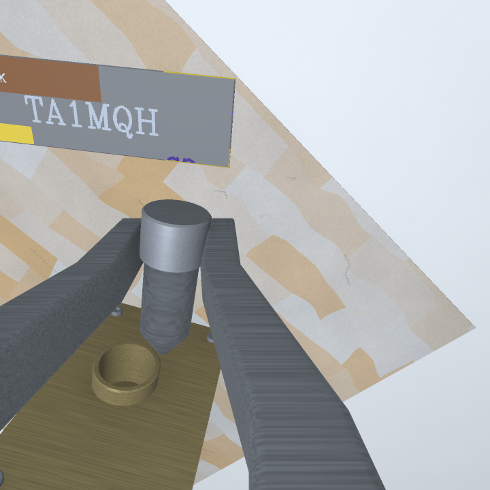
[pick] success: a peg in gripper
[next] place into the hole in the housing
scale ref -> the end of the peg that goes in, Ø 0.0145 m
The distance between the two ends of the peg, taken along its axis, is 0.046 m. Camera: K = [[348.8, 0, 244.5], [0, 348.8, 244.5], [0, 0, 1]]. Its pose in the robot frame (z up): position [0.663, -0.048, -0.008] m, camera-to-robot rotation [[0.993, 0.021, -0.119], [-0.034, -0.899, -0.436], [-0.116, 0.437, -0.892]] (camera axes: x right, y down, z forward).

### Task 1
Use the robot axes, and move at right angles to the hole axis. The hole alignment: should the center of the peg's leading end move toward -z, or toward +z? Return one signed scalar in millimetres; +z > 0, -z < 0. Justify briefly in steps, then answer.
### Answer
Move to the right ≈ -9.5 mm, along [0.93, -0.27, -0.24]
Move further from the camera ≈ -5.0 mm, along [-0.23, 0.07, -0.97]
z: -9.5 × -0.24 + -5.0 × -0.97 = 7.1 mm
=> 7.1

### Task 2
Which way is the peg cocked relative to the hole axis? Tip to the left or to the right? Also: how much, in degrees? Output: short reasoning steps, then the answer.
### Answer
Tip at (163, 349)
30 mm back along its center line: (171, 266)
If it were straight, that would be at (178, 268)
The difference has a component of 6.7 px to the left
At about 3.8 px/mm, that's 6.7 / 3.8 = 1.8 mm
Its rear end leans asin(1.8 / 30) = 3° that way, so its tip points to the right
=> 3° right

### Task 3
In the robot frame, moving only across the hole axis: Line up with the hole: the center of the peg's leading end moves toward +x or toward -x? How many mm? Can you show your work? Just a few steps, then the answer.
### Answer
Move to the right ≈ -9.5 mm, along [0.93, -0.27, -0.24]
Move further from the camera ≈ -5.0 mm, along [-0.23, 0.07, -0.97]
x: -9.5 × 0.93 + -5.0 × -0.23 = -7.7 mm
=> 7.7 mm -x

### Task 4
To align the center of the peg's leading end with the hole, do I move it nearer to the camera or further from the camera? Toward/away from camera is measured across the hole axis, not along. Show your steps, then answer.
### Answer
Tip at (163, 349), hole at (127, 364)
Gap along the axis ≈ 1.7 mm
Pushed straight in, it lands at (162, 353)
Its miss has a component of 12.9 px further from the camera
Scale that way ≈ 2.61 px/mm
Offset = 12.9 / 2.61 = 4.9 mm
=> Nearer

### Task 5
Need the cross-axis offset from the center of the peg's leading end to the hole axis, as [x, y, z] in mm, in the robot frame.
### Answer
[-7.6, 2.2, 7.1]

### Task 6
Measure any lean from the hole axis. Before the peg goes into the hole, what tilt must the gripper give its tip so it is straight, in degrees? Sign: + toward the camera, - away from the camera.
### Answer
-2°

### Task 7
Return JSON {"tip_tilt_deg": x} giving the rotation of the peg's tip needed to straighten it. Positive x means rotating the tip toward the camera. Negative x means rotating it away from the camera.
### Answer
{"tip_tilt_deg": -2}

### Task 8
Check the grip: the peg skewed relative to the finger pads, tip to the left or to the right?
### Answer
Left

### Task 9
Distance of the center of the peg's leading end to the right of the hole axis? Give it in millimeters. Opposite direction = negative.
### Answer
9.5

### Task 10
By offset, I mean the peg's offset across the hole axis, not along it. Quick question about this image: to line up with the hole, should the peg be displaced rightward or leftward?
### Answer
It should be displaced leftward.
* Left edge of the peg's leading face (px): (156, 349)
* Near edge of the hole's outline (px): (122, 387)
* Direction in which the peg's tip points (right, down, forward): [-0.18, 0.88, 0.44]
